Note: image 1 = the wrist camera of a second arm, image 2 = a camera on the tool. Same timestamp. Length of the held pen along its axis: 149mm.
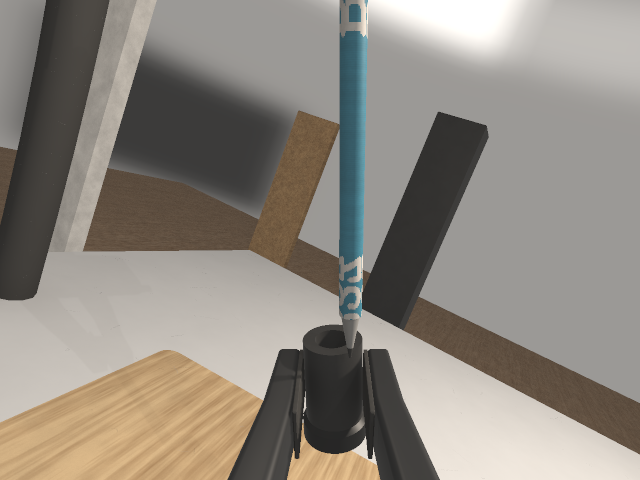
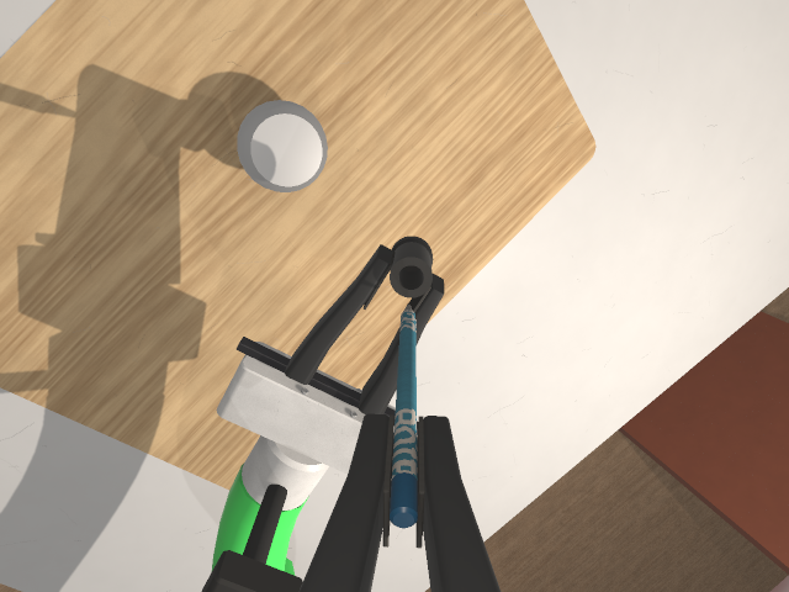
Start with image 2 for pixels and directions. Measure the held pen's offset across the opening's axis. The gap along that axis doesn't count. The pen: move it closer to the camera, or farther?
Closer
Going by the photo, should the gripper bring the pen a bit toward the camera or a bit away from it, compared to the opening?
A bit toward the camera, 14.7 mm.
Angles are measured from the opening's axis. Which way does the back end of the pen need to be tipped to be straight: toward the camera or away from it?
The back end needs to be tipped toward the camera.
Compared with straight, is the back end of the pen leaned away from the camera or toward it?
Away from the camera
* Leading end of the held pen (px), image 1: [350, 357]
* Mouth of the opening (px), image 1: [332, 338]
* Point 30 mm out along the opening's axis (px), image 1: [330, 266]
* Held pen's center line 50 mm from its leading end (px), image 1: [351, 221]
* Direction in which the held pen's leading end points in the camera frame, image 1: [0.00, 0.95, 0.32]
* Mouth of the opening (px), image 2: [411, 277]
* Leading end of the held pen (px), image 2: [408, 303]
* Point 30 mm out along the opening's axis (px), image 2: [410, 296]
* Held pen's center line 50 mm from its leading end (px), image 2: [407, 346]
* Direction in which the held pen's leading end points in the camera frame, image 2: [0.00, -0.39, 0.92]
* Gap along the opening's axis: 0.2 mm
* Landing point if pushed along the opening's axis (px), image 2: [408, 303]
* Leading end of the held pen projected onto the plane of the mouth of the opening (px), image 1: [350, 357]
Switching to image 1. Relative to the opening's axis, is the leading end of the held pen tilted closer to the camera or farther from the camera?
Farther
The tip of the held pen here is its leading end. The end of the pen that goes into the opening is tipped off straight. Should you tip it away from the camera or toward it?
toward
